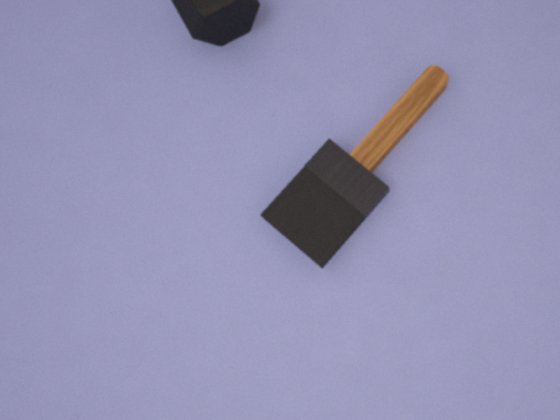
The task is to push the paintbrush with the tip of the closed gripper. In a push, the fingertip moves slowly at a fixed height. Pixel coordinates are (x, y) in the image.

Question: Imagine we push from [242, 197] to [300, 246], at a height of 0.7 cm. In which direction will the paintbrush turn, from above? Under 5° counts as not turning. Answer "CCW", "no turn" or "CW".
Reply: CCW
